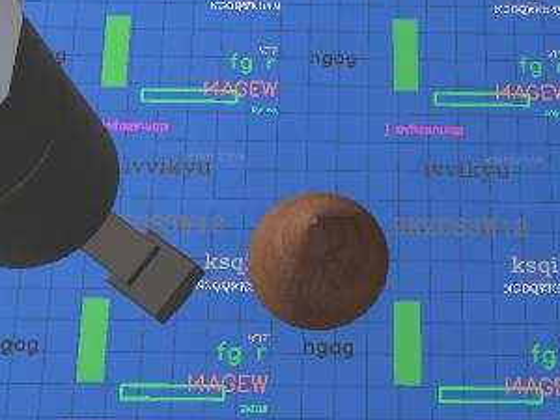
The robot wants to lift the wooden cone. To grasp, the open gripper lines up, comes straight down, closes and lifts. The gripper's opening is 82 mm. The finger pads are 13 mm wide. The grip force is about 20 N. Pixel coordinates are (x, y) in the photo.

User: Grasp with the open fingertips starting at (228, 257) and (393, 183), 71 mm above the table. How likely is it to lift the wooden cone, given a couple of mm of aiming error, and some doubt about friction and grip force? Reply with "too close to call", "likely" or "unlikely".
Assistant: too close to call
